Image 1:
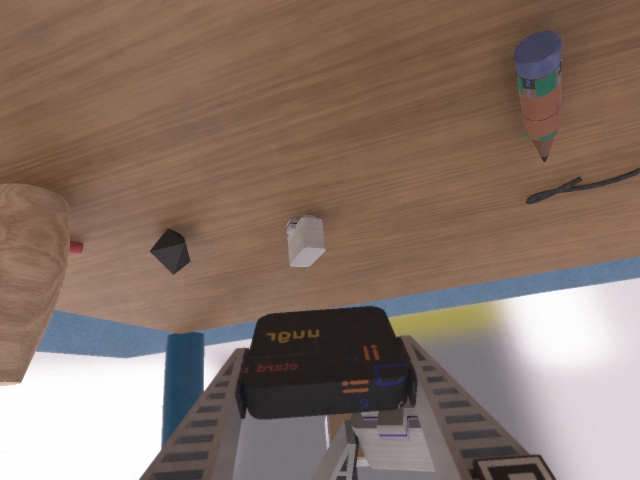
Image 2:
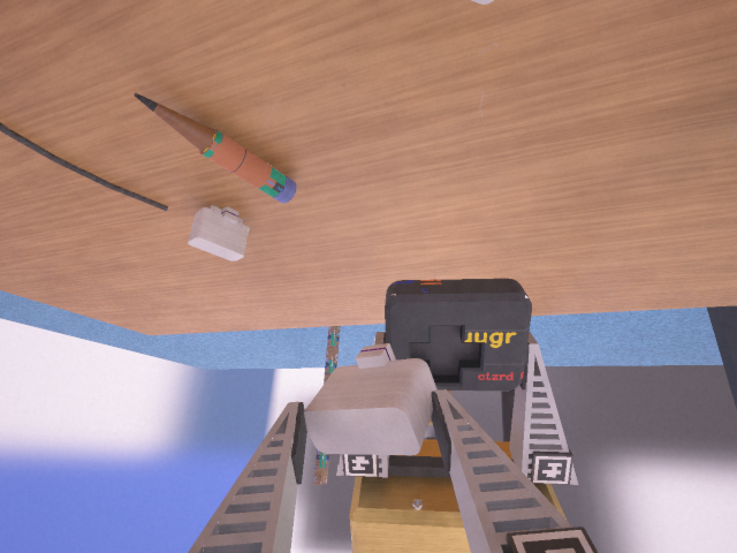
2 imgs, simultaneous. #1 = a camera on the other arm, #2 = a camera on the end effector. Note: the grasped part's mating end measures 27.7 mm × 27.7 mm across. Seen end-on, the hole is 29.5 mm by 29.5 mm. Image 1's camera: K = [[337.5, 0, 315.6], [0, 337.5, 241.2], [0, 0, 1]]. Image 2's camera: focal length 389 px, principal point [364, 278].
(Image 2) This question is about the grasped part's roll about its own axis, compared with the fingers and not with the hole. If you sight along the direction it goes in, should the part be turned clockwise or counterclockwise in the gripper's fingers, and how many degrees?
Clockwise, 18.5 degrees
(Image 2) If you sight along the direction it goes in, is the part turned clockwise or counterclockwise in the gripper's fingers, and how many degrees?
Counterclockwise, 18.5 degrees
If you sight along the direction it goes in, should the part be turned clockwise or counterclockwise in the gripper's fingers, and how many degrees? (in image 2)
Clockwise, 18.5 degrees
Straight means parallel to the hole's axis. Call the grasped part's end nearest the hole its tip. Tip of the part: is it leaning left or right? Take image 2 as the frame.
Right.
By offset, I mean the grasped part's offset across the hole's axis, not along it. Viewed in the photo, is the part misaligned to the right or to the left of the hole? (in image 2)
Left
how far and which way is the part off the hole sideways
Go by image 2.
24 mm left
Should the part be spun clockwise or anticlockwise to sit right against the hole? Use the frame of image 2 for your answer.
clockwise
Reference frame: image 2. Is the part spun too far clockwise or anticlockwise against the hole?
anticlockwise
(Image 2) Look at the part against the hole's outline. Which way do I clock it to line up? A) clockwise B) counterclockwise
A
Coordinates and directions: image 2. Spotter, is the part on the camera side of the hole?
Yes
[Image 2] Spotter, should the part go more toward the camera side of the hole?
No
